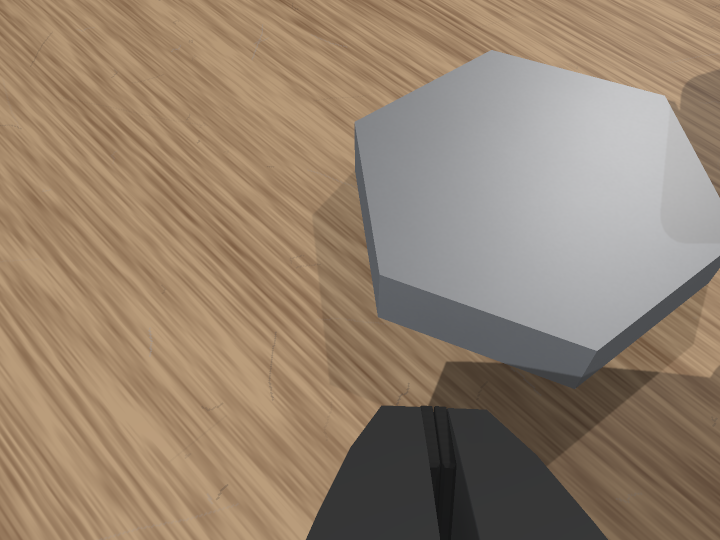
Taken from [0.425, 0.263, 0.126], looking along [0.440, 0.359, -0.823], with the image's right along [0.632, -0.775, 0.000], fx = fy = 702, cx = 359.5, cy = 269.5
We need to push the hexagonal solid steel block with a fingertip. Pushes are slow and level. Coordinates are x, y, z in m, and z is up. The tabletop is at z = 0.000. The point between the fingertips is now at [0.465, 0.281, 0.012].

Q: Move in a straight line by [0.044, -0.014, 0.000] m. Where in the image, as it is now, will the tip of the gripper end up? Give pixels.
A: [628, 316]

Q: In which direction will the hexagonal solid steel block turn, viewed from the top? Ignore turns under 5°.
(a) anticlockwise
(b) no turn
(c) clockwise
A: a
